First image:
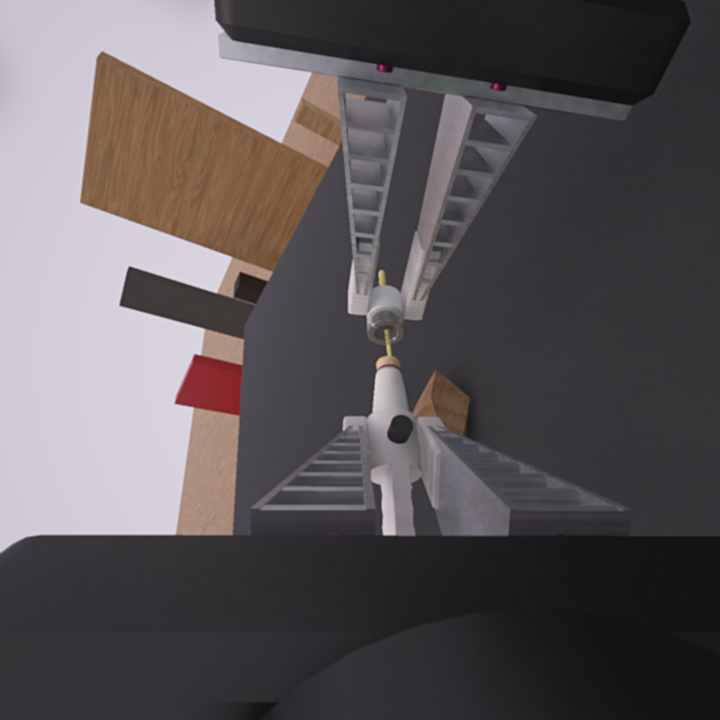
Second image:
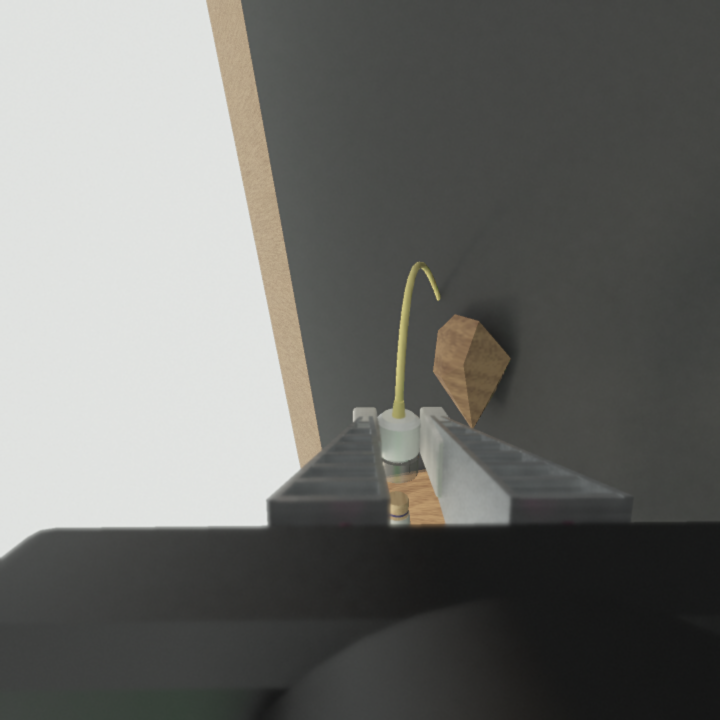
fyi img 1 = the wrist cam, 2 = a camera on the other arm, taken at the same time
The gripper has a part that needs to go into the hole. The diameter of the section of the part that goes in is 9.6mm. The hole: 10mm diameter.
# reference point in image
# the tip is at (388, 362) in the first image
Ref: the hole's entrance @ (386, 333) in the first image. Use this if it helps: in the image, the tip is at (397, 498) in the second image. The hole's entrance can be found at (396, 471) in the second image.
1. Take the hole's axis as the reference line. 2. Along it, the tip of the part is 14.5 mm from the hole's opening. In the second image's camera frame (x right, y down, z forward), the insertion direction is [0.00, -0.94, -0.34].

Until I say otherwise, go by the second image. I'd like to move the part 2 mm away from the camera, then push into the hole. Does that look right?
No. That move goes the wrong way. Move the part 2 mm toward the camera. Then guide it straight in.
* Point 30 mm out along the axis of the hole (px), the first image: (389, 390)
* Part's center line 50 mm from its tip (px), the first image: (394, 477)
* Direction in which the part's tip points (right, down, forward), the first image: [0.00, -0.78, 0.63]
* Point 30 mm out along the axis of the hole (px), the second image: (395, 533)
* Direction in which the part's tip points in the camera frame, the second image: [0.00, -0.94, -0.34]
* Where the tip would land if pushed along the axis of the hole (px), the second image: (398, 467)
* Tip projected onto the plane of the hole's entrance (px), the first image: (386, 337)
